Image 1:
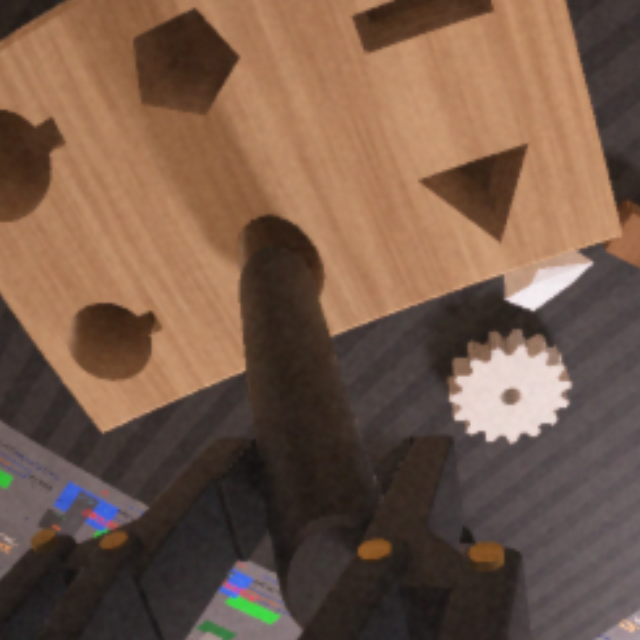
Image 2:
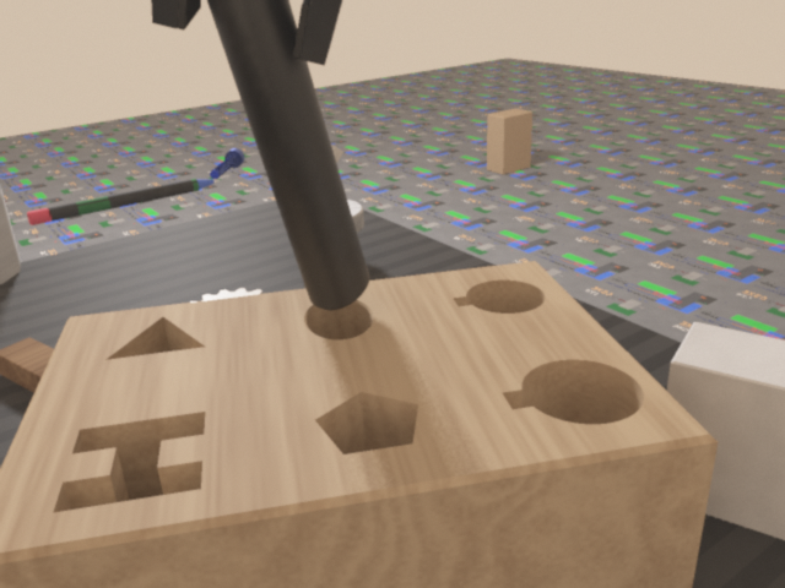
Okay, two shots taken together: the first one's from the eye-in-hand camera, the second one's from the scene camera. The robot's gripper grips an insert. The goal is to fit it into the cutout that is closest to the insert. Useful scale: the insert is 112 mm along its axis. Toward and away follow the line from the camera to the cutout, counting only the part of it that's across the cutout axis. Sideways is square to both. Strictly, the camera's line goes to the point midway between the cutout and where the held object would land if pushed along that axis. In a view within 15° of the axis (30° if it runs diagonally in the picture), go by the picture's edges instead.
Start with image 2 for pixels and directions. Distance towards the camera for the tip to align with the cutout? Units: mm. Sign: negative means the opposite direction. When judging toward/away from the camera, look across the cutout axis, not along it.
4.2
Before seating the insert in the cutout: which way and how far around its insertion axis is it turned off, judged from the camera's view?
clockwise 12.5°
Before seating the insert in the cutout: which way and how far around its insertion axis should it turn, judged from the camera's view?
counterclockwise 12.5°
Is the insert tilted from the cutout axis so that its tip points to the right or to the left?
right
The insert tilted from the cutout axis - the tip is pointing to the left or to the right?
right
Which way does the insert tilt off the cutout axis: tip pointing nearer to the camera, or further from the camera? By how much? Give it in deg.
3.2 degrees further
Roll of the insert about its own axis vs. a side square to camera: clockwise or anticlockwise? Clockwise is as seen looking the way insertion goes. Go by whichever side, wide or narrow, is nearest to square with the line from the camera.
clockwise
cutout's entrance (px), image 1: [280, 265]
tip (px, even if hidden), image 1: [278, 295]
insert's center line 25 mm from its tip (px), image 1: [286, 338]
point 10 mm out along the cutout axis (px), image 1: [276, 284]
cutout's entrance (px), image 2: [338, 317]
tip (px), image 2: [340, 288]
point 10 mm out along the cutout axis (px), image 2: [336, 289]
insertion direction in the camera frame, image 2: [0.04, 0.90, 0.43]
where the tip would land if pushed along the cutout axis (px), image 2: [342, 311]
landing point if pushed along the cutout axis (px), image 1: [281, 279]
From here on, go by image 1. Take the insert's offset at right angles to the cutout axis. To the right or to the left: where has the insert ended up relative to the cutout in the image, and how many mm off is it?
To the right, 0.9 mm
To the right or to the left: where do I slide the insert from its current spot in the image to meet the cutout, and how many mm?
To the left, 0.9 mm
